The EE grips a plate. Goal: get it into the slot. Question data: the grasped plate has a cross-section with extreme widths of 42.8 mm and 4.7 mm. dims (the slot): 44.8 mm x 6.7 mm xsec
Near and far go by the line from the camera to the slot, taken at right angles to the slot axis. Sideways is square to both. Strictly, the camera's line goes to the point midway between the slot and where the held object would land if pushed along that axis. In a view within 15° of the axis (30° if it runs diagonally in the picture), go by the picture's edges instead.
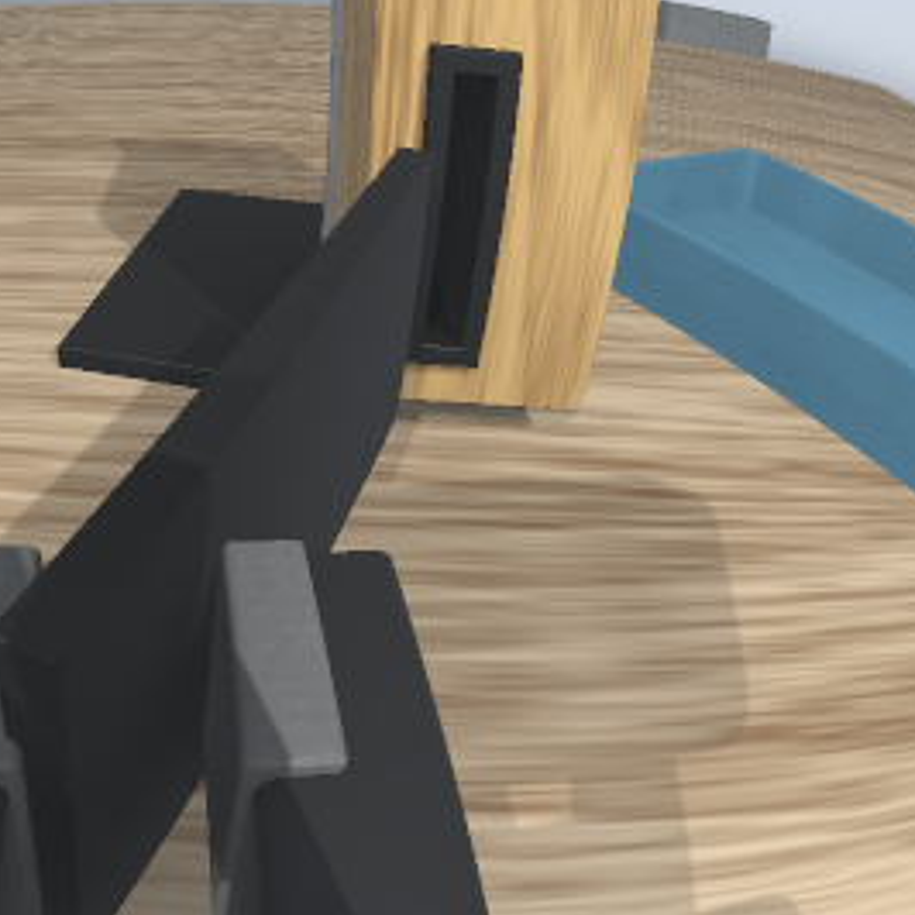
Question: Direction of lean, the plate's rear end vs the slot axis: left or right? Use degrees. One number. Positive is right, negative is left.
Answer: -18

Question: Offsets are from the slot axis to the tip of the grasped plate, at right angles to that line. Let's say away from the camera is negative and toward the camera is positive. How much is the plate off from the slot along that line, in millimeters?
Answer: -2 mm

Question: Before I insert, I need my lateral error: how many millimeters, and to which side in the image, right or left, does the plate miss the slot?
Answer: 13 mm, left

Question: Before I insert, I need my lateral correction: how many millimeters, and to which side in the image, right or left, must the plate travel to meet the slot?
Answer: 13 mm, right
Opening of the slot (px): x=461, y=218
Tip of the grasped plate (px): x=400, y=290
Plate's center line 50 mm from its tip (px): x=286, y=487
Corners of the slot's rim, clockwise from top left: x=455, y=72, x=498, y=77, x=461, y=348, x=422, y=346
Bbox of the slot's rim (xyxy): [422, 72, 498, 348]
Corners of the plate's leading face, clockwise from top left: x=399, y=146, x=432, y=152, x=396, y=416, x=368, y=409
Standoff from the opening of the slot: 10 mm
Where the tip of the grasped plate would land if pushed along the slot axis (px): x=392, y=261
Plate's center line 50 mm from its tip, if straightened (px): x=456, y=512
